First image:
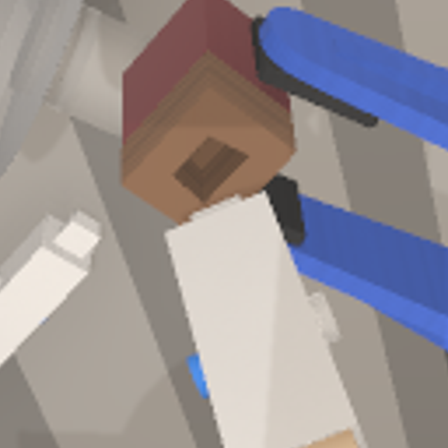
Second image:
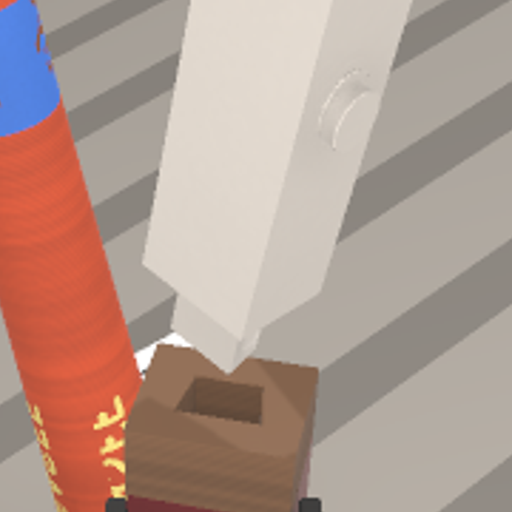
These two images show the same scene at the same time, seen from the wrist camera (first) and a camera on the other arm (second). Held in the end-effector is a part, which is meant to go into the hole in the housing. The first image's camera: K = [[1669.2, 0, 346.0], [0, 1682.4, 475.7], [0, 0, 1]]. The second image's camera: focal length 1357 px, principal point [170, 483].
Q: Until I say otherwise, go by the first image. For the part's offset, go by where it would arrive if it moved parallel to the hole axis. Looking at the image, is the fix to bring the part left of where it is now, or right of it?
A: The fix is to bring it left.
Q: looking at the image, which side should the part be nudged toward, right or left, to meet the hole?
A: left
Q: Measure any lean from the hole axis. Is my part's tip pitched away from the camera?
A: Yes.
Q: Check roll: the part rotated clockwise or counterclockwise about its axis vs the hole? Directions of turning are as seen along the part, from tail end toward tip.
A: clockwise
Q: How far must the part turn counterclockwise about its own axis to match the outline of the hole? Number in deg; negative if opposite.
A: 30
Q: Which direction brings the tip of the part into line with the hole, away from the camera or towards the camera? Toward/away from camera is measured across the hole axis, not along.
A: towards
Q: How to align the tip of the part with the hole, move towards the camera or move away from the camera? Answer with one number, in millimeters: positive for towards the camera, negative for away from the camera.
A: 1.5
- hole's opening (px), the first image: [208, 168]
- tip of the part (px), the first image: [221, 220]
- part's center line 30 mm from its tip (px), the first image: [272, 369]
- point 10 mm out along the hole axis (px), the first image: [211, 221]
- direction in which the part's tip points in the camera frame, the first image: [-0.21, -0.56, 0.80]
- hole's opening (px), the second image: [223, 398]
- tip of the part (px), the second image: [215, 342]
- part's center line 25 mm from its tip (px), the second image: [282, 76]
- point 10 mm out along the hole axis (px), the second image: [226, 307]
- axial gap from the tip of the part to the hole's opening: 7.6 mm
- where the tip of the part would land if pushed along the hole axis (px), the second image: [213, 410]
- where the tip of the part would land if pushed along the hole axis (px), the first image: [218, 180]
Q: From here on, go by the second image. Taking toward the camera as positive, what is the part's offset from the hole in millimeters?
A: 1.6 mm
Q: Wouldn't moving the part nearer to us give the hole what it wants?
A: No
